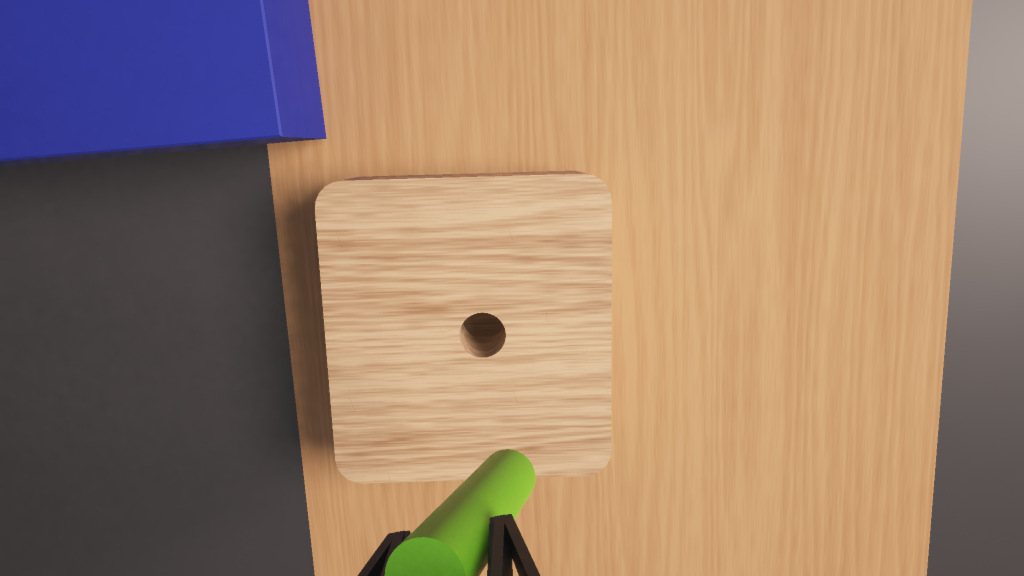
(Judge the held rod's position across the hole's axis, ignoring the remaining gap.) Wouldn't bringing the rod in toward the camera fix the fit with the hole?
Yes
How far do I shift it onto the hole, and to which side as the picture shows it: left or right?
7.6 mm to the left
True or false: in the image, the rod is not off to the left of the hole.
True
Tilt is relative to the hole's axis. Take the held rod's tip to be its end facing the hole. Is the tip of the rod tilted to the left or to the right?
The tip is tilted to the right.
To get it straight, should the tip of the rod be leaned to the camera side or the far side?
Lean it 12° to the camera side.
